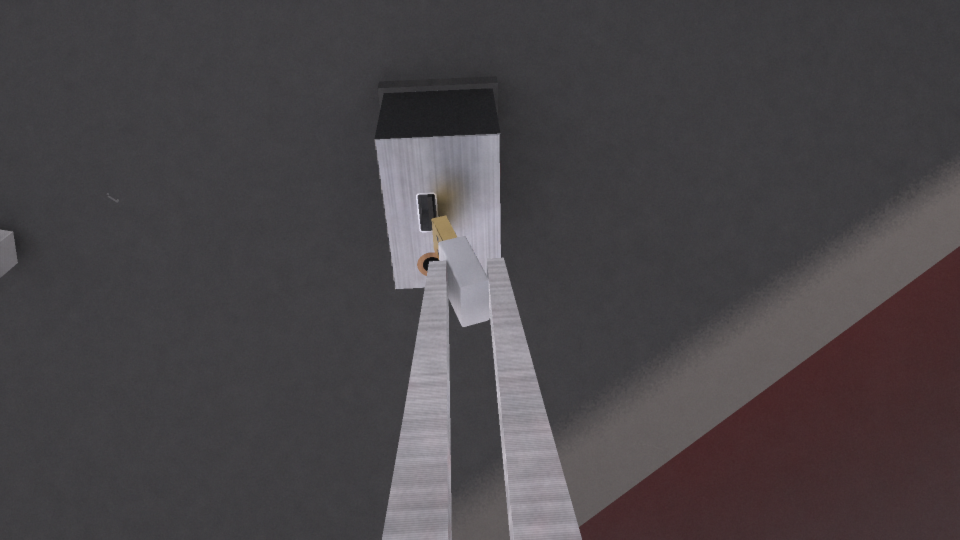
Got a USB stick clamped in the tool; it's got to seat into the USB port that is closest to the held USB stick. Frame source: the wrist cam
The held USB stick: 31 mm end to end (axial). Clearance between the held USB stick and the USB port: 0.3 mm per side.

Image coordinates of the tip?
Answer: (439, 232)
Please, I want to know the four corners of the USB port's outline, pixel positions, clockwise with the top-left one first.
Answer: (417, 194), (434, 193), (437, 230), (420, 231)
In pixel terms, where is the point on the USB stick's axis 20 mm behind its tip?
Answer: (461, 276)
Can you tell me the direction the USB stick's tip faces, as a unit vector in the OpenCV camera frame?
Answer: [-0.34, -0.64, 0.69]
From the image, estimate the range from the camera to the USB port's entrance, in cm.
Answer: 19.1 cm
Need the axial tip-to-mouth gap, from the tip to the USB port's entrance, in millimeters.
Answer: 4.8 mm
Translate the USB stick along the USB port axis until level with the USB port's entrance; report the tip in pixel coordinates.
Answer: (439, 223)
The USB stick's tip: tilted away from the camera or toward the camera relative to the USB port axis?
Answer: Toward
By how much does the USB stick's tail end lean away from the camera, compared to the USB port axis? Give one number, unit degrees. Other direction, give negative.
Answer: 5
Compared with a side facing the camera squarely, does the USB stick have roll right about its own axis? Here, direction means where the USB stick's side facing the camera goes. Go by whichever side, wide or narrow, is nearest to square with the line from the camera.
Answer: Yes
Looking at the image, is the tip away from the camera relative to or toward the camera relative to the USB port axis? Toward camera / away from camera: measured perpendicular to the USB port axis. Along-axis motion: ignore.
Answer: Away
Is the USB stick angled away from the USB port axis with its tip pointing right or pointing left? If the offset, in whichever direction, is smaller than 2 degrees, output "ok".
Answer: Left
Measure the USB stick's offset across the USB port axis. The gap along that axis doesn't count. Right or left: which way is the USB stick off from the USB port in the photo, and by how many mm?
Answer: Right, 3.7 mm
